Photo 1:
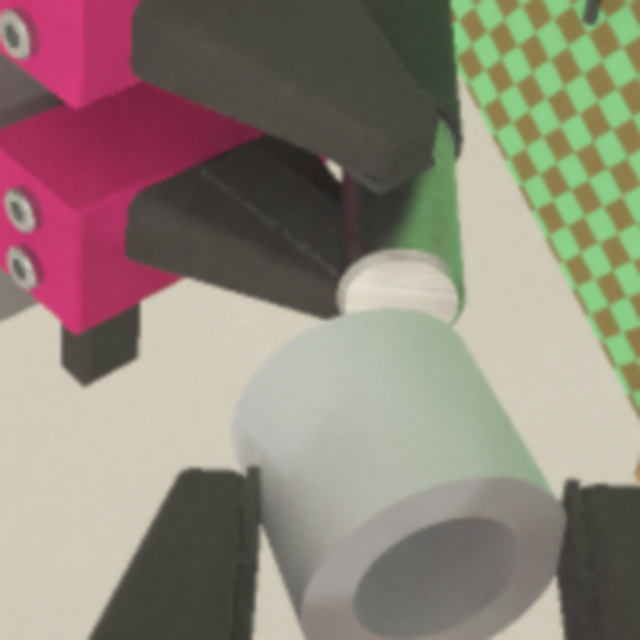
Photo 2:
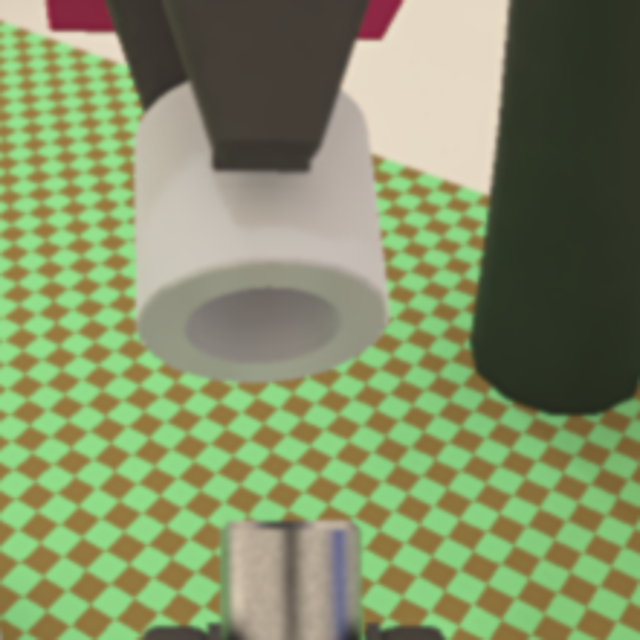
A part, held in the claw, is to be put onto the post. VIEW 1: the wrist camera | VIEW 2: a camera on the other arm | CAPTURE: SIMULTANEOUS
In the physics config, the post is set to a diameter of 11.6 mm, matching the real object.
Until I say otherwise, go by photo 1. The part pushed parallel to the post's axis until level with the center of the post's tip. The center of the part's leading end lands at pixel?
x=354, y=278
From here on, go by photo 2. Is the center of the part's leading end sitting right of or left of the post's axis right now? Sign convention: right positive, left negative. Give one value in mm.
-2.1
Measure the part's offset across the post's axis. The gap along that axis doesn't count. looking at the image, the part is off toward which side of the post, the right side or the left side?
the left side
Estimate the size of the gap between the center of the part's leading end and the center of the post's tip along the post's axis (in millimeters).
15.3 mm
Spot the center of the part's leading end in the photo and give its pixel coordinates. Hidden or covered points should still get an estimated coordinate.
x=263, y=327
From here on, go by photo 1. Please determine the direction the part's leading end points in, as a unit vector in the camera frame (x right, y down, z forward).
[-0.32, -0.57, 0.76]
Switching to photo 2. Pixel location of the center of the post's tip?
x=290, y=520
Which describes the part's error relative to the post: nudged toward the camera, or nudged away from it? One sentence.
It's nudged toward the camera.
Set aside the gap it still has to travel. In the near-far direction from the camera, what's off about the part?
It's too near the camera.
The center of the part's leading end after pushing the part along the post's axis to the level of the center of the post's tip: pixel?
x=264, y=520
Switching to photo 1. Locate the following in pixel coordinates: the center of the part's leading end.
x=352, y=403
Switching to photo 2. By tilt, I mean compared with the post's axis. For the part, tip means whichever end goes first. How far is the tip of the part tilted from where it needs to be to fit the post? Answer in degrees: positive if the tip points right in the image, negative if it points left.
+3°
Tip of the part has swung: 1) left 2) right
2
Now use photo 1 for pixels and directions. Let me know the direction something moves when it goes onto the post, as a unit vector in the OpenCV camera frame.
[0.03, -0.60, 0.80]
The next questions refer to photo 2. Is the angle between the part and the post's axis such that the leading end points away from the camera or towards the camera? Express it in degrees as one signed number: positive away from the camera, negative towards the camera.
-20
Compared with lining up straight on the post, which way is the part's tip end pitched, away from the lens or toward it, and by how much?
Toward the lens, 20°
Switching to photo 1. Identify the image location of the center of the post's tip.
x=401, y=303
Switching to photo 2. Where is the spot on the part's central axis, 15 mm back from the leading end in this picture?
x=253, y=174
